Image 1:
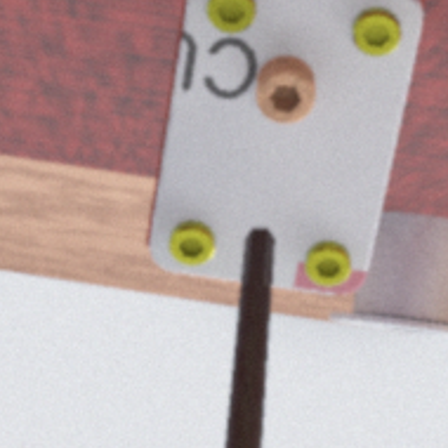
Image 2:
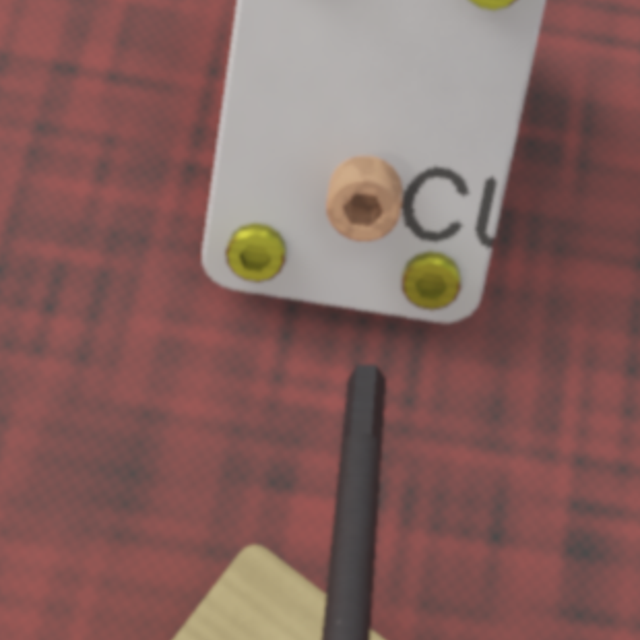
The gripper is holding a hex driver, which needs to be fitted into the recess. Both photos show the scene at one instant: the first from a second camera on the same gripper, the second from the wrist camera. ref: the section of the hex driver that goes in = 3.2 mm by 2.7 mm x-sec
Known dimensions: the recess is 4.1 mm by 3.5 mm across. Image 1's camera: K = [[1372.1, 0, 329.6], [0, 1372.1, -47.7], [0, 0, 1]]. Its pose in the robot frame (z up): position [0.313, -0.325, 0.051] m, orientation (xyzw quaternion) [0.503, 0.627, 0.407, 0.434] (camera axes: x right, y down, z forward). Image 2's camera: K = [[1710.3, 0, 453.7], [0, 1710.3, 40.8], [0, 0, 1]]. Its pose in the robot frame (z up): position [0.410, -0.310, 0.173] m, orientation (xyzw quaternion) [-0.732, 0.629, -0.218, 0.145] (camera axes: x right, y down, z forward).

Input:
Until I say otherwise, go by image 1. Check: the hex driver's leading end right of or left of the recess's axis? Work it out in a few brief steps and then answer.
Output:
Leading end at [260, 237], recess at [285, 98]
Gap along the axis ≈ 29.9 mm
Pushed straight in, it lands at [268, 105]
Its miss has a component of 16.4 px left
Scale that way ≈ 8.15 px/mm
Offset = 16.4 / 8.15 = 2.0 mm
Final answer: Left
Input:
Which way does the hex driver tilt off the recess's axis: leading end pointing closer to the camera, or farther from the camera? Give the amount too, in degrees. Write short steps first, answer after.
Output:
Leading end at [260, 237]
20 mm back along its center line: [250, 364]
If it were straight, that would be at [252, 360]
The difference has a component of 4.5 px farther from the camera
At about 9.39 px/mm, that's 4.5 / 9.39 = 0.5 mm
Its tail end leans asin(0.5 / 20) = 1° that way, so its leading end points closer to the camera
Final answer: 1° closer
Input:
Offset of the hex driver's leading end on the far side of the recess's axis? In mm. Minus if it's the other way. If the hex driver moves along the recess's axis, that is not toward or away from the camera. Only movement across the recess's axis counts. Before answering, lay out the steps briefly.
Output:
Image 1: leading end at [260, 237], recess at [285, 98]
Image 2: leading end at [367, 377], recess at [363, 211]
Let g be the gap along the axis, d the offset away from image 1's camera, and s the offset to the right in image 1
s ≈ -2.0 mm
In image 1 it looks 14.2 mm out along the axis: 0.44 g + 0.9 d + 0.01 s = 14.2
In image 2 it looks 13.4 mm out along the axis: 0.48 g - 0.87 d + 0.06 s = 13.4
Solving: g = 30.1 mm, d = 1.1 mm
Final answer: 1.1
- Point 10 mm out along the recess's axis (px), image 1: [283, 137]
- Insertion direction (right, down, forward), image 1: [-0.01, -0.35, 0.94]
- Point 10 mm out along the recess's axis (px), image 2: [356, 263]
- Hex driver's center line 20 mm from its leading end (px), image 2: [354, 533]
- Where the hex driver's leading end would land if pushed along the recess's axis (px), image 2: [384, 202]
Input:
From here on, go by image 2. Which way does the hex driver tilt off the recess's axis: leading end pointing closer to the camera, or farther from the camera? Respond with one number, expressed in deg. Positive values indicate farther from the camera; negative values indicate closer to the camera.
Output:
1
